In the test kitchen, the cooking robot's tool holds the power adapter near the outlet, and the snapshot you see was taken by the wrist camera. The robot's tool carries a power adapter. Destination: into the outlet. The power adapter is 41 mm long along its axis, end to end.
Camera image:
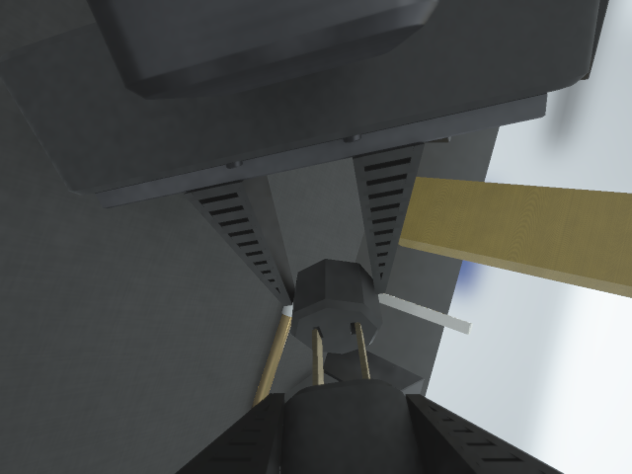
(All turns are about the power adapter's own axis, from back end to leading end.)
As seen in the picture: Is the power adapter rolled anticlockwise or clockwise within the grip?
anticlockwise

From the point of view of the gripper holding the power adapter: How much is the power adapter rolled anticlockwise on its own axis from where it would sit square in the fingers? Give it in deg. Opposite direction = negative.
16
